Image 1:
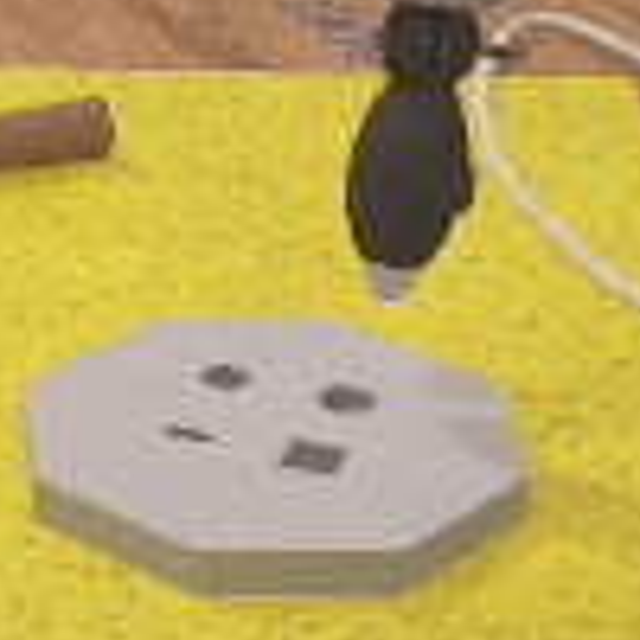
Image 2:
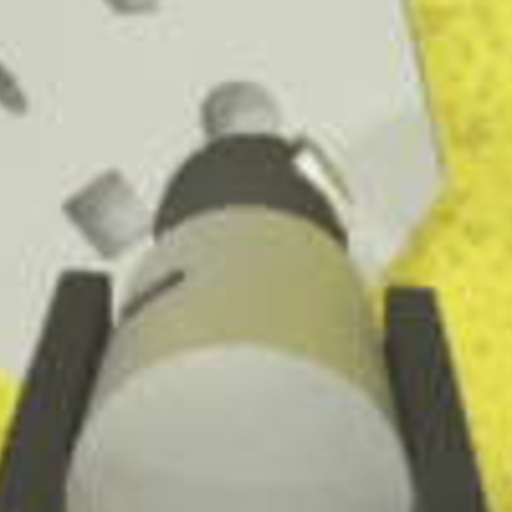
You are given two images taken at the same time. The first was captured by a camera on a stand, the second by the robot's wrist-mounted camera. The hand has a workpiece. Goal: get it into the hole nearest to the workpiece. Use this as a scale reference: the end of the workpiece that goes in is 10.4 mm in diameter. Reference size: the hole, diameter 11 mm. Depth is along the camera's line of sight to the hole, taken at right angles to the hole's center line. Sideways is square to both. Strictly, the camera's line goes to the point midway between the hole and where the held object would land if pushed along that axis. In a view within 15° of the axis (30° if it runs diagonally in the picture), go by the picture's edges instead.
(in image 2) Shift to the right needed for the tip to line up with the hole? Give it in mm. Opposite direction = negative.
-6

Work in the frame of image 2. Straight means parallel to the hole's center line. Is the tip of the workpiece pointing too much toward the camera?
No

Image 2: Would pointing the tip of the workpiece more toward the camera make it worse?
No

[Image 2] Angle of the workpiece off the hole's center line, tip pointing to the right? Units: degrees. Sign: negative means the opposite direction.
-5

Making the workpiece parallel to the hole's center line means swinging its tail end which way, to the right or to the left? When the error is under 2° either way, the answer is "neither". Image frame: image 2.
left
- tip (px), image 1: (386, 298)
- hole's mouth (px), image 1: (347, 398)
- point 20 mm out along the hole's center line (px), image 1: (357, 301)
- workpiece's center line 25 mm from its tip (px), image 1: (409, 162)
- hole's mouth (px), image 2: (239, 121)
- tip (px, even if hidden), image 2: (253, 184)
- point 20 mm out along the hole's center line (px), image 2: (212, 167)
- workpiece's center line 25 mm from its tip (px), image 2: (251, 239)
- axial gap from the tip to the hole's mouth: 20 mm
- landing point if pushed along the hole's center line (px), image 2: (277, 137)
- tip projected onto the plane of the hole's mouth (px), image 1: (376, 396)
